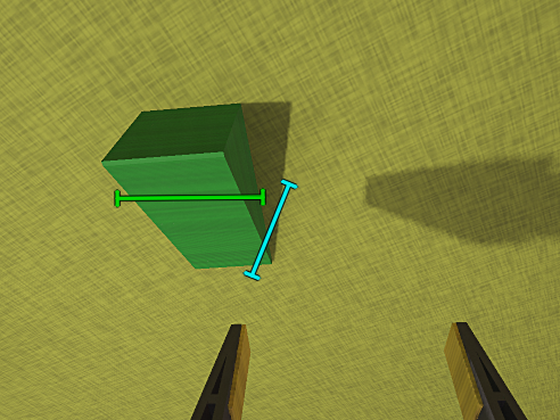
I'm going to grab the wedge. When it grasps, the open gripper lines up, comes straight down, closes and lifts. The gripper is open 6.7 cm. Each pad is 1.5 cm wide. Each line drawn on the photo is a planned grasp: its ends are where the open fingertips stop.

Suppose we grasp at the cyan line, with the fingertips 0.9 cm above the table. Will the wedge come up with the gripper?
No
